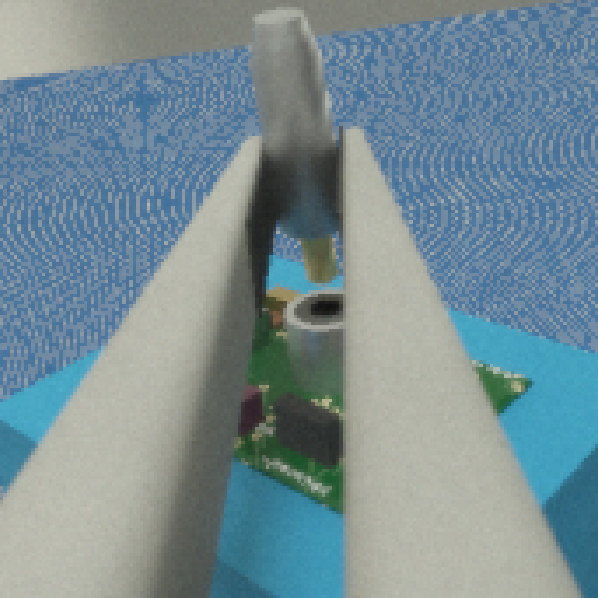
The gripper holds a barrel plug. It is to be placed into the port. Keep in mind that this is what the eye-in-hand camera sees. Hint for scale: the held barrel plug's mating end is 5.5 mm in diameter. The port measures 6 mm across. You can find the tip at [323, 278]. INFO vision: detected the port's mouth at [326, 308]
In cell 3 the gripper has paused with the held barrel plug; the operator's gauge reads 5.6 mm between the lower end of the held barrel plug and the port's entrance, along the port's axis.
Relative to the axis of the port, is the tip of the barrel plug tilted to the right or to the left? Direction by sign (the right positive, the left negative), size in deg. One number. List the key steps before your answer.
Tip at [323, 278]
30 mm back along its center line: [295, 116]
If it were straight, that would be at [304, 108]
The difference has a component of 9.6 px to the left
At about 6.27 px/mm, that's 9.6 / 6.27 = 1.5 mm
Its back end leans asin(1.5 / 30) = 3° that way, so its tip points to the right
Final answer: +3
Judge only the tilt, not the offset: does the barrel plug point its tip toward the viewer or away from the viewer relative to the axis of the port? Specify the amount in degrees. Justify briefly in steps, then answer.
Tip at [323, 278]
30 mm back along its center line: [295, 116]
If it were straight, that would be at [304, 108]
The difference has a component of 5.6 px toward the viewer
At about 1.73 px/mm, that's 5.6 / 1.73 = 3.2 mm
Its back end leans asin(3.2 / 30) = 6° that way, so its tip points away from the viewer
Final answer: away, 6 degrees
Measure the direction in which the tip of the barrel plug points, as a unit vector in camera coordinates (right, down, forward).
[0.15, 0.92, 0.35]
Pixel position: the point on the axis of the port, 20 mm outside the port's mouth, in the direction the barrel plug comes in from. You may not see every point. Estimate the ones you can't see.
[314, 198]
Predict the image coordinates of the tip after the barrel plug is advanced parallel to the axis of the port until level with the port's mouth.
[326, 308]
